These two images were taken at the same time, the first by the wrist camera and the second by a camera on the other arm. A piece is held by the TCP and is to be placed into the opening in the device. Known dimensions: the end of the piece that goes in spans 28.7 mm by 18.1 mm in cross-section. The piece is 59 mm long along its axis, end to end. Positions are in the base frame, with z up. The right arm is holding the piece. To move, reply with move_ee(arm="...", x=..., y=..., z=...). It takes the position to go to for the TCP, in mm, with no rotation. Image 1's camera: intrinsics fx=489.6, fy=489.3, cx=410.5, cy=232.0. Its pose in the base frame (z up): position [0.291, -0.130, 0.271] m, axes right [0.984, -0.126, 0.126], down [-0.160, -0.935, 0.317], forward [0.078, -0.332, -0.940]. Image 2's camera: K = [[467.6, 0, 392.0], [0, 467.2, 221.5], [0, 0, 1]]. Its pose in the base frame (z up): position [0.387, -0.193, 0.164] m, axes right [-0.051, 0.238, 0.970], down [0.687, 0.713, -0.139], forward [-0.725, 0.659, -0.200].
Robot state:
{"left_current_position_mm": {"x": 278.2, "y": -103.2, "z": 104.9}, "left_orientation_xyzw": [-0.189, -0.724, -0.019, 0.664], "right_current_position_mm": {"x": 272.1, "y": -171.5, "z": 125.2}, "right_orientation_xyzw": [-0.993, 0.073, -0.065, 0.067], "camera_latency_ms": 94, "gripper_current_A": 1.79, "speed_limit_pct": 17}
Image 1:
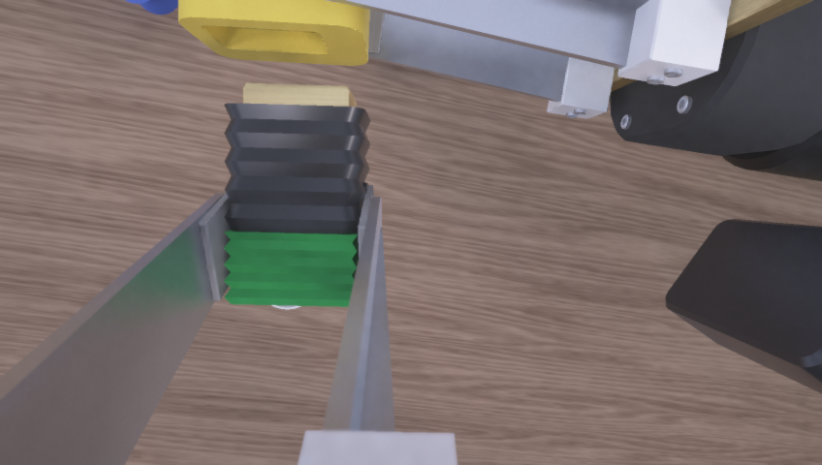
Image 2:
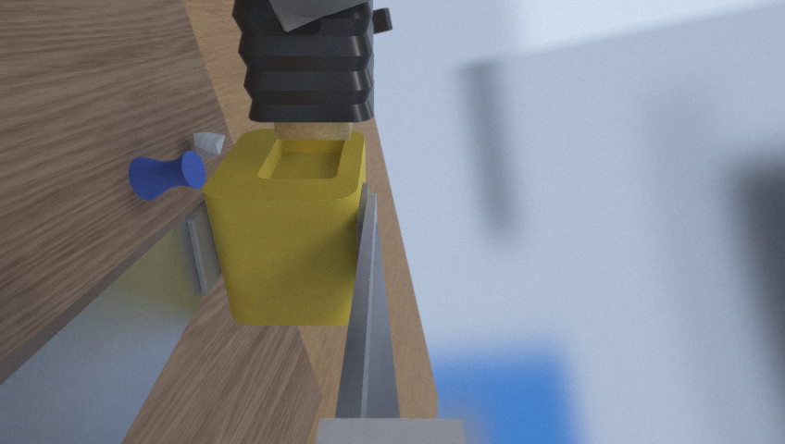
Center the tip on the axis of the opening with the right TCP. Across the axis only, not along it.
move_ee(arm="right", x=261.1, y=-171.2, z=117.3)

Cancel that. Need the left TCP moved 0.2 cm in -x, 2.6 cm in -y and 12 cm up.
move_ee(arm="left", x=276.2, y=-129.2, z=224.9)
